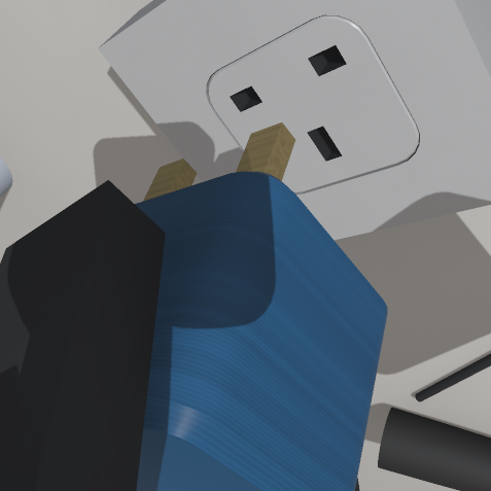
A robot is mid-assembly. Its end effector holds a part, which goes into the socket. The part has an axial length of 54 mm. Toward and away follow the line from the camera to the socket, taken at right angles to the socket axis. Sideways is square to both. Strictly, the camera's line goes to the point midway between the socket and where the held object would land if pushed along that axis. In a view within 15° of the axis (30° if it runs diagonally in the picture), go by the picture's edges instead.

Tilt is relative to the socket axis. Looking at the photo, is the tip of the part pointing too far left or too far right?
It's pointing too far left.
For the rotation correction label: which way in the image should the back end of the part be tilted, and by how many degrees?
Left, 9°
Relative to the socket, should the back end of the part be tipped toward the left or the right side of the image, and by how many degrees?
Toward the left side, 9 degrees
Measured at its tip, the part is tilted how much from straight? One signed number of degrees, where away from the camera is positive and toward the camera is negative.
-4°
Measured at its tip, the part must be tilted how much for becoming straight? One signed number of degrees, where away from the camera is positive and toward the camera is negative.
+4°
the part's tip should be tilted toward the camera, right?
no
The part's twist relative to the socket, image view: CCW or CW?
CW
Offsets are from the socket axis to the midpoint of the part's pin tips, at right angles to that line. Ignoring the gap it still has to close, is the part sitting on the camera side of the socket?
Yes
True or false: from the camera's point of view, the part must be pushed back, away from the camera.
True
